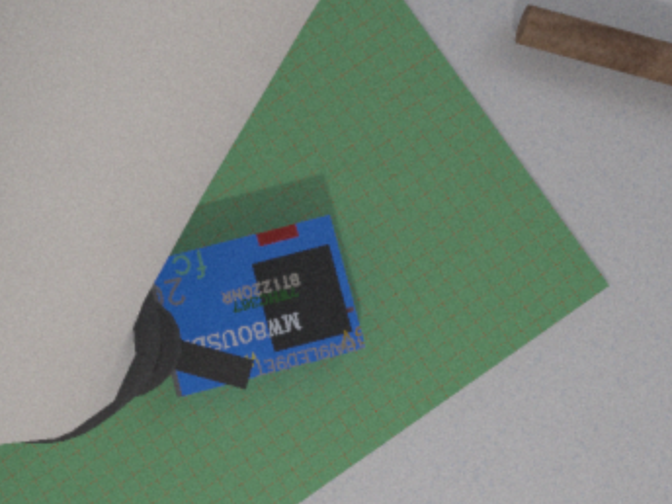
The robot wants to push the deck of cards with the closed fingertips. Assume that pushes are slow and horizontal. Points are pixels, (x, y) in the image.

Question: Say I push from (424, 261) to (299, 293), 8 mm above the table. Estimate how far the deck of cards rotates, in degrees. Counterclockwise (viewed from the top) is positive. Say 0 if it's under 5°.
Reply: 0
